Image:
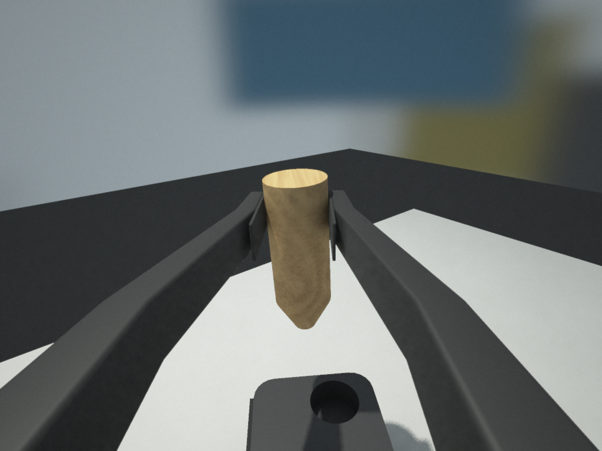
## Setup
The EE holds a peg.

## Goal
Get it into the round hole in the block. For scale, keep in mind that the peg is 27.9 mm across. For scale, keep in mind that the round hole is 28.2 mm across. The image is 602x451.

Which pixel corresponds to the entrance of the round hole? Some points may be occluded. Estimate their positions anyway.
(334, 400)

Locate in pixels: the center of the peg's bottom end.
(305, 322)

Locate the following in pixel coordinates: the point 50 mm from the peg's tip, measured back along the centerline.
(299, 237)

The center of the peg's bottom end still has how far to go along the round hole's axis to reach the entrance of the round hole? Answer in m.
0.053 m

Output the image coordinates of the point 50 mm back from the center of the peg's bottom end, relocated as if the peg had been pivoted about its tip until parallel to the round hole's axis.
(302, 236)

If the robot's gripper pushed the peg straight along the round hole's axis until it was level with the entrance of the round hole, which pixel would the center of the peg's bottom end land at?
(307, 394)

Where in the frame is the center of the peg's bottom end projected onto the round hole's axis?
(335, 327)

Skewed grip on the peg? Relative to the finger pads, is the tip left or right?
Right

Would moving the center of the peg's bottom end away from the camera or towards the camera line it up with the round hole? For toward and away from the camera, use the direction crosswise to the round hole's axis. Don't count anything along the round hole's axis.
Towards

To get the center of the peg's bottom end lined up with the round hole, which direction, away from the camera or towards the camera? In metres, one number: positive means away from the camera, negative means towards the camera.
-0.004

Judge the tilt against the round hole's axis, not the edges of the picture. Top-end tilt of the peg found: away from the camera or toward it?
The top end is tilted 2° toward the camera.

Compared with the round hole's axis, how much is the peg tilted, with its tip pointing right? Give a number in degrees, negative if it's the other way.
2

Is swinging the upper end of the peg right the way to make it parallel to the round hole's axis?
Yes
